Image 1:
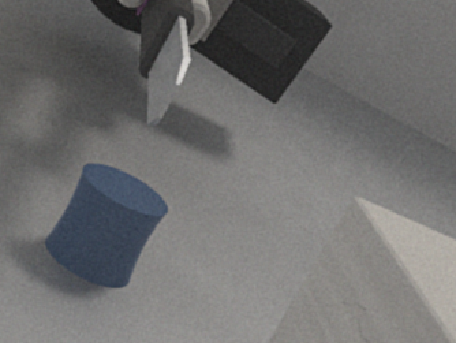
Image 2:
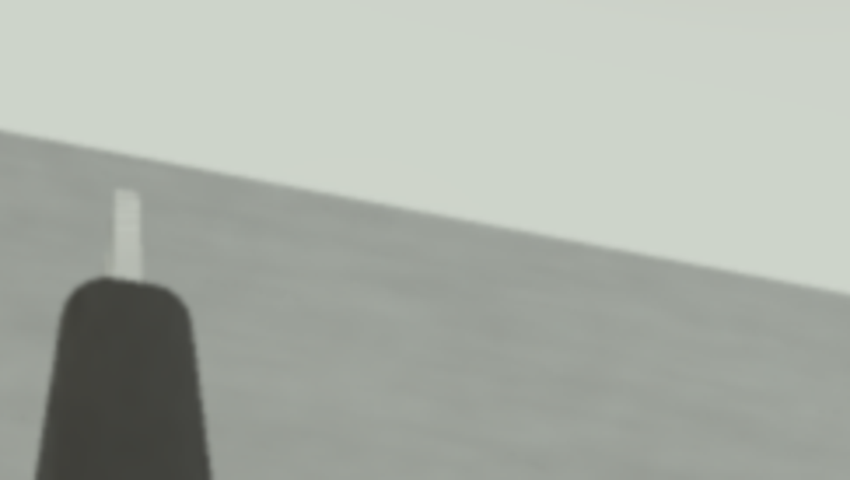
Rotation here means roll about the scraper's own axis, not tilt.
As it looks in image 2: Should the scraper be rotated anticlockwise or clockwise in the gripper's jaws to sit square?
anticlockwise
